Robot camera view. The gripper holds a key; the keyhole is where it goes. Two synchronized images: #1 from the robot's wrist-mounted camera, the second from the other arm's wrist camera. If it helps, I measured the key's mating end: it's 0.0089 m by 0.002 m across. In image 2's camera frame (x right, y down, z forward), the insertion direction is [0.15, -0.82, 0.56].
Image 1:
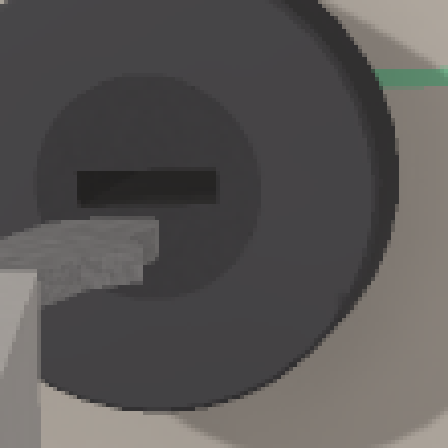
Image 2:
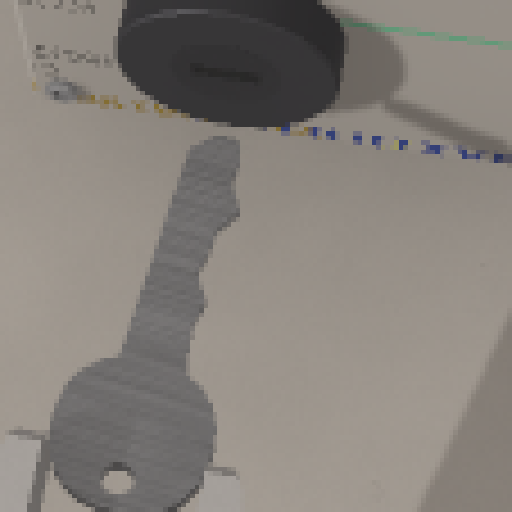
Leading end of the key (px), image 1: [138, 234]
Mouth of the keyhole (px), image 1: [147, 187]
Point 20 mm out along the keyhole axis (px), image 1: [48, 249]
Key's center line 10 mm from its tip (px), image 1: [71, 261]
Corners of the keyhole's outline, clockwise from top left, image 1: [76, 171], [216, 168], [218, 203], [78, 207]
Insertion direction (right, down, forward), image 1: [0.05, -0.12, 0.99]
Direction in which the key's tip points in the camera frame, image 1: [0.15, -0.09, 0.99]
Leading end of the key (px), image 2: [228, 141]
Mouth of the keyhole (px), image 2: [225, 73]
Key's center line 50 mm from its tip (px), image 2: [114, 493]
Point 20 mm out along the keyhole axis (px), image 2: [198, 208]
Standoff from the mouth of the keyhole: 9.1 mm
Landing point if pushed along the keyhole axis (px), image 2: [240, 80]
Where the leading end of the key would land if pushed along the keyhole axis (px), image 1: [178, 206]
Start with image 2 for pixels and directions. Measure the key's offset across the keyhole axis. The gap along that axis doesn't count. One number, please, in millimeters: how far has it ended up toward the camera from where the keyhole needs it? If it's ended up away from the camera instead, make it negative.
-1.1 mm
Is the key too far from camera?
Yes
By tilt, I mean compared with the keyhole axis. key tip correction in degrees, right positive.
-6
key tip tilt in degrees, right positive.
6
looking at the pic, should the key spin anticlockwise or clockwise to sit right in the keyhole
anticlockwise
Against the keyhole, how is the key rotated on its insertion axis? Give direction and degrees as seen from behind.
Clockwise 3°
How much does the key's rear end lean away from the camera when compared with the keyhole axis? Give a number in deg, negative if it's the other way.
-1
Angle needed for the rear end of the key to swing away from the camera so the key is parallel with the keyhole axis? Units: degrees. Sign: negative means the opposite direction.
1
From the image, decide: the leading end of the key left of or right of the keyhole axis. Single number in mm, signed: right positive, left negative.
2.1
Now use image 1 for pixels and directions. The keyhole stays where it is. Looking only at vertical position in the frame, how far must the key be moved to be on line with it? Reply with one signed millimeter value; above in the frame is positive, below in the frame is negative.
+1.3 mm
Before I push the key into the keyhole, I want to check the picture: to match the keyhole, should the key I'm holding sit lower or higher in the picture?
higher
